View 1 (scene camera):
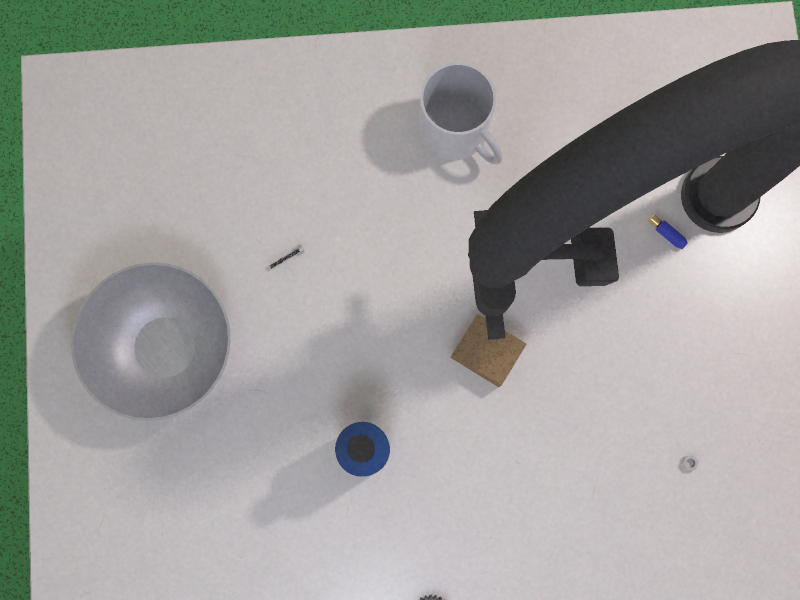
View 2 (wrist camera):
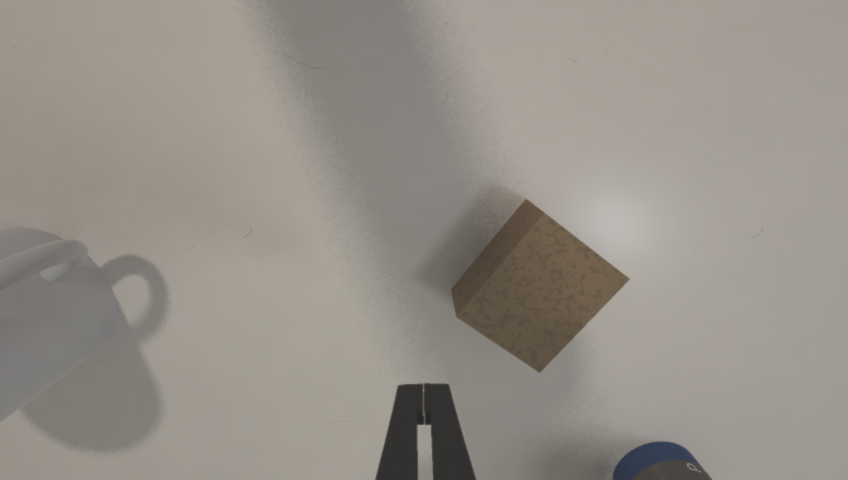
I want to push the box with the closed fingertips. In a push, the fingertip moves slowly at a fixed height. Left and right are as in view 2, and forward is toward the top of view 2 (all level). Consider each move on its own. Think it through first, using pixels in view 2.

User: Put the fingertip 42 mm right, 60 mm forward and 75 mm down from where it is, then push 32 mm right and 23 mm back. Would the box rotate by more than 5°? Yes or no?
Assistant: Center of mass: [532, 284]
Path: [506, 186] to [564, 231]
Looking along the push, its line passes 32 mm left of the center of mass.
Pushing on the left turns it clockwise.
Answer: Yes

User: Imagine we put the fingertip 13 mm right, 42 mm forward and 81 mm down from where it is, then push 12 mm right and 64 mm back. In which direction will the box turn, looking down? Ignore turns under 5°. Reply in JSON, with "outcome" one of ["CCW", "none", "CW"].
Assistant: Center of mass: [532, 284]
Path: [446, 219] to [466, 326]
Looking along the push, its line passes 39 mm right of the center of mass.
Pushing on the right turns it counterclockwise.
Answer: {"outcome": "CCW"}

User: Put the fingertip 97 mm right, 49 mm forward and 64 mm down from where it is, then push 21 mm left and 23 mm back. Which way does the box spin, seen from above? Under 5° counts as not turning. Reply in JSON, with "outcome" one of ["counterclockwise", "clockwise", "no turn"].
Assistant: Center of mass: [532, 284]
Path: [623, 213] to [574, 257]
The line of the push goes through the center of mass.
That leaves almost no lever to turn it.
Answer: {"outcome": "no turn"}

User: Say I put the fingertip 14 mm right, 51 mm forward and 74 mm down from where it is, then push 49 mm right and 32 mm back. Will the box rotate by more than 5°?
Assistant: Center of mass: [532, 284]
Path: [449, 205] to [540, 265]
Looking along the push, its line passes 11 mm left of the center of mass.
Pushing on the left turns it clockwise.
Answer: Yes

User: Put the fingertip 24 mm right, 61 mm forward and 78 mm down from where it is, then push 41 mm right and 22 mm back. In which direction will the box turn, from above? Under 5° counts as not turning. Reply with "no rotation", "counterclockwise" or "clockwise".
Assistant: Center of mass: [532, 284]
Path: [469, 184] to [545, 225]
Looking along the push, its line passes 30 mm left of the center of mass.
Pushing on the left turns it clockwise.
Answer: clockwise

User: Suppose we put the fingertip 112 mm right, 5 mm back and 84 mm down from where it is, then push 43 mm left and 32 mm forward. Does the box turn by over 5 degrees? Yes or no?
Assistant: Center of mass: [532, 284]
Path: [616, 296] to [547, 244]
Looking along the push, its line passes 21 mm right of the center of mass.
Pushing on the right turns it counterclockwise.
Answer: Yes

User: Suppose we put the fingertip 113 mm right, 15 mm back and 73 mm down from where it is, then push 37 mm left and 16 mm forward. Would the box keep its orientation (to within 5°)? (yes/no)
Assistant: Center of mass: [532, 284]
Path: [625, 323] to [562, 296]
The line of the push goes through the center of mass.
That leaves almost no lever to turn it.
Answer: yes
